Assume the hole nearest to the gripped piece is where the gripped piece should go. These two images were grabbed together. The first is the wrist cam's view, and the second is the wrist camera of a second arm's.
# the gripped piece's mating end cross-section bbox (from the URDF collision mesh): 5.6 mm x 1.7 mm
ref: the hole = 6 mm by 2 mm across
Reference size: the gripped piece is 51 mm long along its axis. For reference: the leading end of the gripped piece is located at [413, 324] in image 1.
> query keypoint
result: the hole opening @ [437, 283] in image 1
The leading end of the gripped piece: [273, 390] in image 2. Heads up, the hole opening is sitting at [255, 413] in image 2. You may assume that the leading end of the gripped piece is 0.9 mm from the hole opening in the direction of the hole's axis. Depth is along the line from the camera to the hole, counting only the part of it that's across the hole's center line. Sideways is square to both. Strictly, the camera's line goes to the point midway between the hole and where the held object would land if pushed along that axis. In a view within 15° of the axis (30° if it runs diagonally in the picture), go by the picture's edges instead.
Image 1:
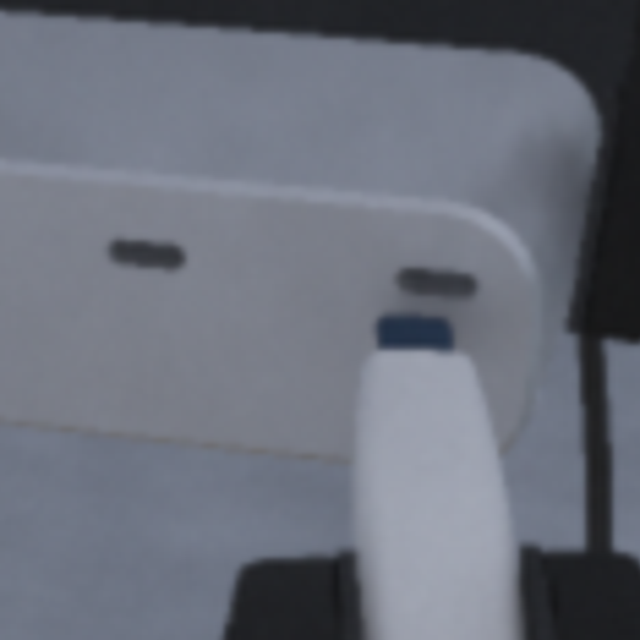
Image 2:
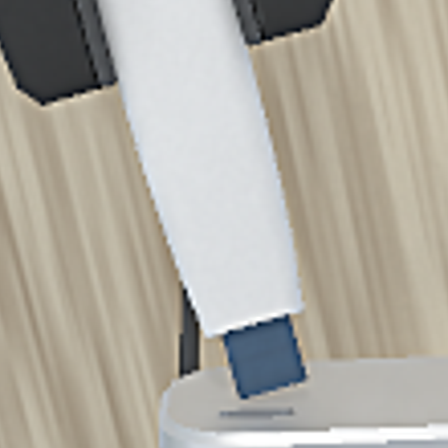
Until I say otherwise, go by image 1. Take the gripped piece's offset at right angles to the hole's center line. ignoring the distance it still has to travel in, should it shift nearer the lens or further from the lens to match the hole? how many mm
nearer the lens, 3.3 mm
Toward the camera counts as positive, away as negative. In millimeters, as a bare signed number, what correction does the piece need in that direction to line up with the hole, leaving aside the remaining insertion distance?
3.3
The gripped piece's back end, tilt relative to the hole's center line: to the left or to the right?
right
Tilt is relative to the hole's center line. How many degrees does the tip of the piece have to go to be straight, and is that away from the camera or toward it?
10.9°, away from the camera
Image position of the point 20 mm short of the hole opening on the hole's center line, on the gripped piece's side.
[386, 390]
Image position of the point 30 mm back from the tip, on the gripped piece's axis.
[440, 618]
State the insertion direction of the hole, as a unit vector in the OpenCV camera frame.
[0.23, -0.33, 0.91]
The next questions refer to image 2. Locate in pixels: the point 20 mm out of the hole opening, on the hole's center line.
[246, 155]
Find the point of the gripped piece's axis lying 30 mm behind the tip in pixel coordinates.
[171, 25]
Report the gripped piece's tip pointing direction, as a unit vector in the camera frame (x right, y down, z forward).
[0.28, 0.96, 0.02]
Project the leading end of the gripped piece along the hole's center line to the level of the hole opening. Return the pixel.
[274, 401]
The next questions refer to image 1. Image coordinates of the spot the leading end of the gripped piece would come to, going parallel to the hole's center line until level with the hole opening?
[415, 319]
